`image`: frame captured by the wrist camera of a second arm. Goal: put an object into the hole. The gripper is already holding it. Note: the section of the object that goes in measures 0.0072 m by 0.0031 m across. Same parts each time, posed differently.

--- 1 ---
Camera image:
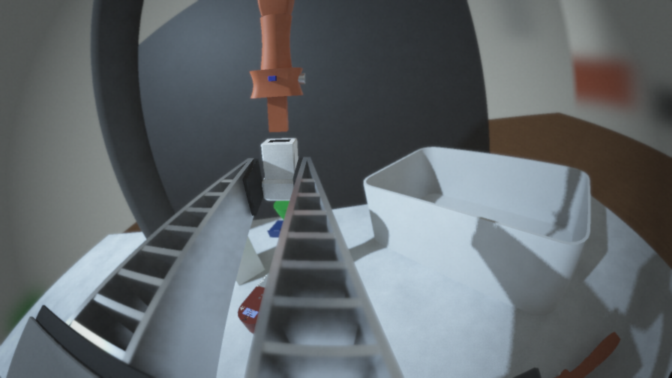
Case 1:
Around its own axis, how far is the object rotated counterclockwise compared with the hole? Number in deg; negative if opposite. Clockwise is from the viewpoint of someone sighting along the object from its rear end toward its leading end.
0

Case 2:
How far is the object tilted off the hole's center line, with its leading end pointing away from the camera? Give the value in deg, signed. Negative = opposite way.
0

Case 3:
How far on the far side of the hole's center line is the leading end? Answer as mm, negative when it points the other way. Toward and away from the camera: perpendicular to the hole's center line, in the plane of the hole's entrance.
0.0

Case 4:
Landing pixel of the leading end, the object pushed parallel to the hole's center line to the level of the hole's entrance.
(279, 140)

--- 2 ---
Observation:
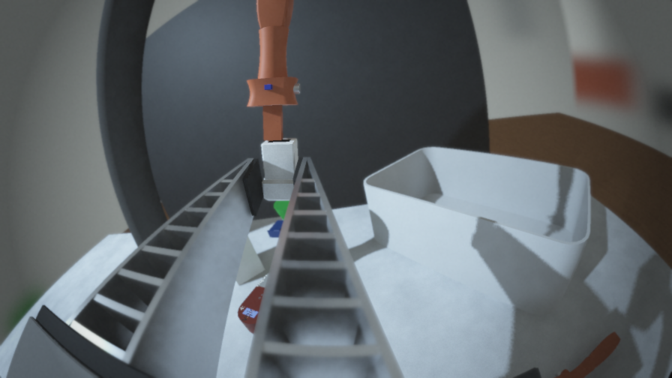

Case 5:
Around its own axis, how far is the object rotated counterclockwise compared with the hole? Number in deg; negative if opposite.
0

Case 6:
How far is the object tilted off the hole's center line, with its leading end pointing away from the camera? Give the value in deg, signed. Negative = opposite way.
-6

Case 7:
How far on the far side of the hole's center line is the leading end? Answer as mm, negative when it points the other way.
0.9

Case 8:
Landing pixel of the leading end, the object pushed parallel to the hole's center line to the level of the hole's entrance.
(273, 140)

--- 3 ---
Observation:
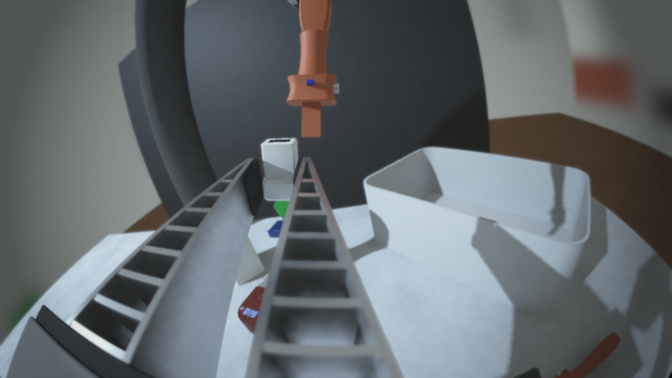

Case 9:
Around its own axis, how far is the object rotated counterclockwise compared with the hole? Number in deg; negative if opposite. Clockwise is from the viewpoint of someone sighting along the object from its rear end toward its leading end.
-2

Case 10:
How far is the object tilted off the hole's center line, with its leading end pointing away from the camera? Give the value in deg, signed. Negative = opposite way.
-17

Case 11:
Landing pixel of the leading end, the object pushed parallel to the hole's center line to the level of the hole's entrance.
(311, 139)

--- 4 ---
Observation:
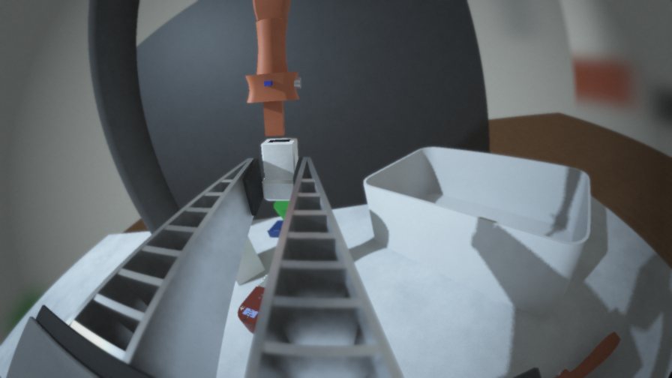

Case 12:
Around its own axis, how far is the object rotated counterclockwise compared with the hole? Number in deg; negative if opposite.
0

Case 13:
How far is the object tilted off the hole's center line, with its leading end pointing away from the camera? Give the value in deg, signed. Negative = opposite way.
0

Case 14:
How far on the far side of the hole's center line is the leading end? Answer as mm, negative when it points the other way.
0.4

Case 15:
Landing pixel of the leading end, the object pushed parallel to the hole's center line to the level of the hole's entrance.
(275, 140)

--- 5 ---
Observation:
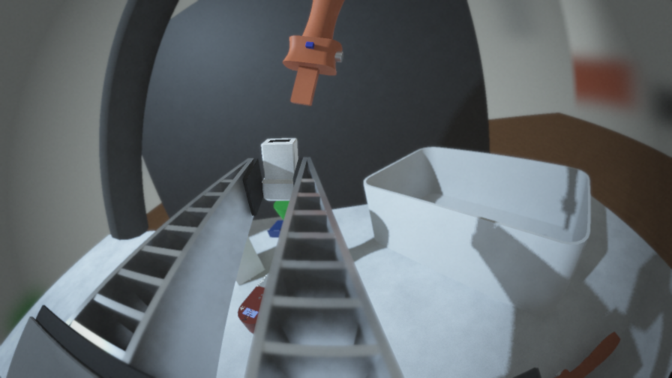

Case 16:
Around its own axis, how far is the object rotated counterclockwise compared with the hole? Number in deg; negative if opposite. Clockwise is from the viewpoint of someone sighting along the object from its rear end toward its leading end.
-9

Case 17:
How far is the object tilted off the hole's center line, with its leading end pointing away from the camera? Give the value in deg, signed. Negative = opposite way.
-12

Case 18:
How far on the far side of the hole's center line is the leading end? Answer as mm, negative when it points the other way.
-6.7

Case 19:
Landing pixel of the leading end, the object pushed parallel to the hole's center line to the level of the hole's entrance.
(302, 143)

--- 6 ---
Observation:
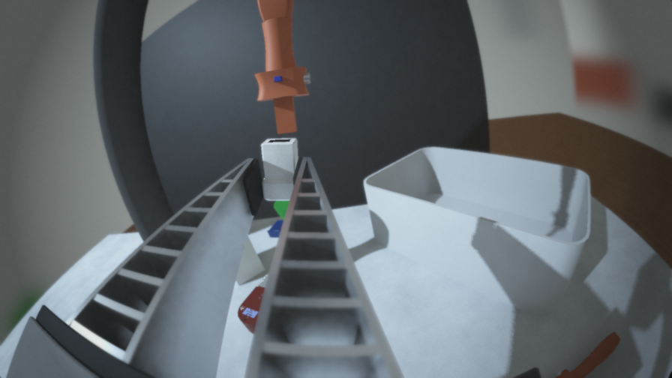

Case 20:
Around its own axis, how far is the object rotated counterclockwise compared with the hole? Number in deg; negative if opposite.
0

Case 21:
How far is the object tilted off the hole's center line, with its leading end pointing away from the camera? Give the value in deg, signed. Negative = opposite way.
-6

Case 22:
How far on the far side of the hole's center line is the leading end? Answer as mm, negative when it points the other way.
-0.8

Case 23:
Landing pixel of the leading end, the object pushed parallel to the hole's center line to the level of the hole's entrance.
(287, 140)
